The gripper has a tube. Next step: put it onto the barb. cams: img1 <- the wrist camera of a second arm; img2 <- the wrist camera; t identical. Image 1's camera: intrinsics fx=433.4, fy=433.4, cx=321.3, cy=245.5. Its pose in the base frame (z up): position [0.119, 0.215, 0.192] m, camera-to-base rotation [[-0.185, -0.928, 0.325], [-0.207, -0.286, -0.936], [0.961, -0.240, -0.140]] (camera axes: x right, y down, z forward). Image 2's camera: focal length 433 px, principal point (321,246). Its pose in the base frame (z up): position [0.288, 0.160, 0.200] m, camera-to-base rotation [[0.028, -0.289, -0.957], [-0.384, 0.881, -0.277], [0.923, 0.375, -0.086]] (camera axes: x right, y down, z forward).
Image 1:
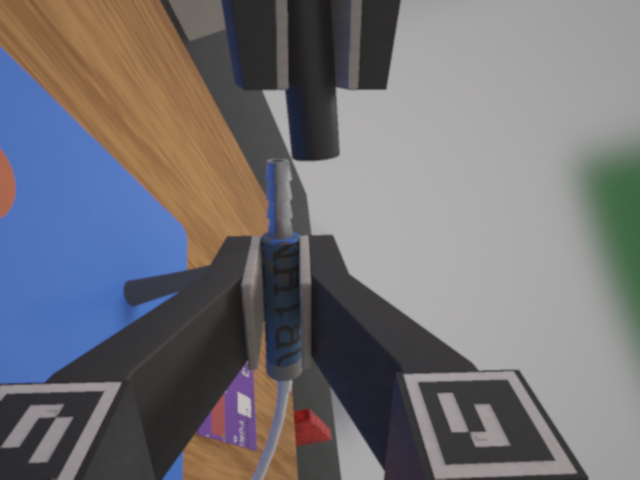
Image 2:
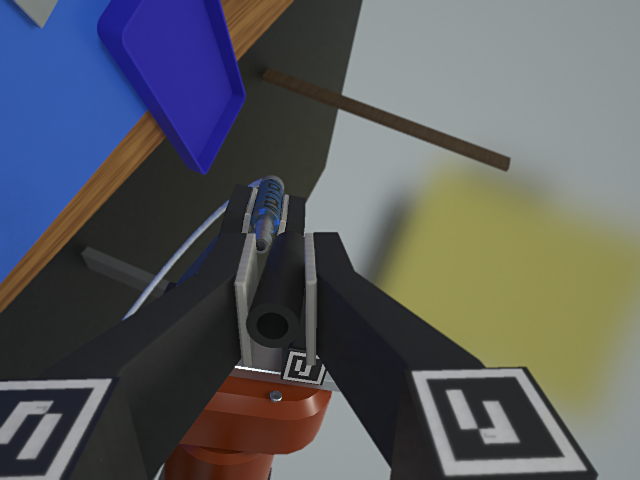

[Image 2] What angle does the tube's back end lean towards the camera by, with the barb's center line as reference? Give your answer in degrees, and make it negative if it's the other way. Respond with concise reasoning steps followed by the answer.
Leading end at (290,248)
30 mm back along its center line: (277,304)
If it were straight, that would be at (288,306)
The difference has a component of 0.7 px nearer to the camera
At about 3.82 px/mm, that's 0.7 / 3.82 = 0.2 mm
Its back end leans asin(0.2 / 30) = 0° that way
Final answer: 0

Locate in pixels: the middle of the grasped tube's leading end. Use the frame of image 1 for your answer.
(315,157)

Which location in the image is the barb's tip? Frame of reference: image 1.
(277,160)

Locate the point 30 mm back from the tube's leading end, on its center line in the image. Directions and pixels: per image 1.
(304,7)

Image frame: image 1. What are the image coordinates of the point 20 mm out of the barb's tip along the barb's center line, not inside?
(275,63)

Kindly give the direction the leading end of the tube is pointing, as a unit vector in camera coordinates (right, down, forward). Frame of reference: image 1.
[0.08, 0.93, 0.37]

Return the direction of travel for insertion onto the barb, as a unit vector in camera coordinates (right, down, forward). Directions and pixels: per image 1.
[-0.01, 0.93, 0.36]

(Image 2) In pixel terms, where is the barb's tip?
(260,246)

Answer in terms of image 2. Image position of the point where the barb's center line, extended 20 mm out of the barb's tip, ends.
(253,280)

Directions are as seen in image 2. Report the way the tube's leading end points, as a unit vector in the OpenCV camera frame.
[0.03, -0.41, 0.91]

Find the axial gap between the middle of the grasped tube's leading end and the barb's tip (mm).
0.6 mm

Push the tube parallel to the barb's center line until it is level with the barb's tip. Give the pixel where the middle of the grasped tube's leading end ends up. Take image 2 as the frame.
(290,247)

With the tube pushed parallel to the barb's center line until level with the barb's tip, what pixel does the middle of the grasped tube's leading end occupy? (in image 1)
(315,159)
